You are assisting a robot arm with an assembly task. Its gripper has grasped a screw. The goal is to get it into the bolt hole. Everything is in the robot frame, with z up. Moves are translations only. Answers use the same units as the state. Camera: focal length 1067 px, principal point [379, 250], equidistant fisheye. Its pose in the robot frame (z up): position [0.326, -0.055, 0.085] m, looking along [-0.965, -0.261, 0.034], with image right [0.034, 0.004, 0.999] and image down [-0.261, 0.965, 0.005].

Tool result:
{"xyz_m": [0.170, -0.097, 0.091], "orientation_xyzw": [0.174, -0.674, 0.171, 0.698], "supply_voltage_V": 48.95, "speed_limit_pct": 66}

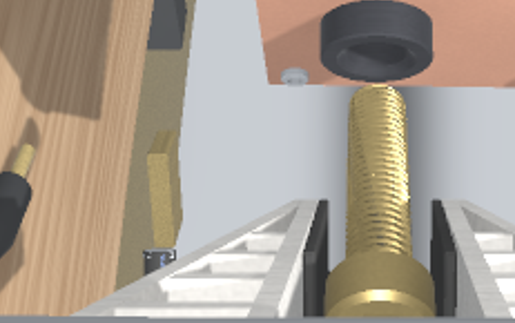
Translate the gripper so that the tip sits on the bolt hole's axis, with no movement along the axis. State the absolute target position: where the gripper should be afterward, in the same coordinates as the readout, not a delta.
[0.171, -0.097, 0.091]
